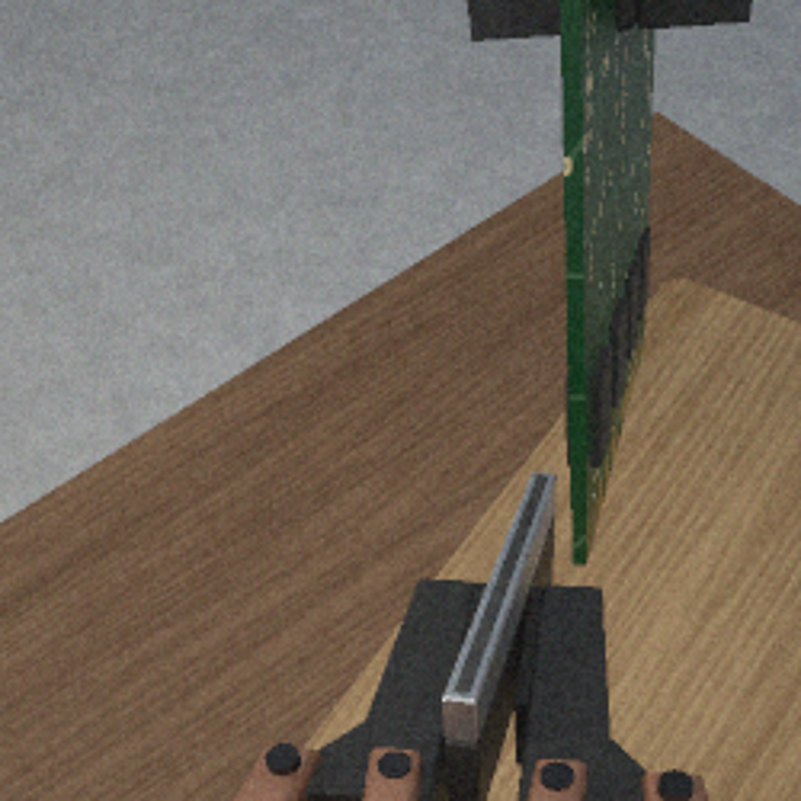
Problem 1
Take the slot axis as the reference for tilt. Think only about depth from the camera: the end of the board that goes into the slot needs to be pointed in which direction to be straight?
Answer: Toward the camera

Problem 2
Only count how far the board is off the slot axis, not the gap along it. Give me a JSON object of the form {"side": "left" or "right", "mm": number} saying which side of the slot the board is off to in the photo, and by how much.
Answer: {"side": "right", "mm": 14}

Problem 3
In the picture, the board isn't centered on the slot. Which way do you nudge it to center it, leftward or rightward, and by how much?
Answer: Leftward, 14 mm

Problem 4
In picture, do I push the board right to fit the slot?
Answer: No

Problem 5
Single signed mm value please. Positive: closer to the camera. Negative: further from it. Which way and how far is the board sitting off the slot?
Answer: 3

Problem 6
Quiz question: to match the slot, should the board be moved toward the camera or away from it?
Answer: Away from it

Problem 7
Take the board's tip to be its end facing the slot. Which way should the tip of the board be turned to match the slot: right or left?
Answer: Left
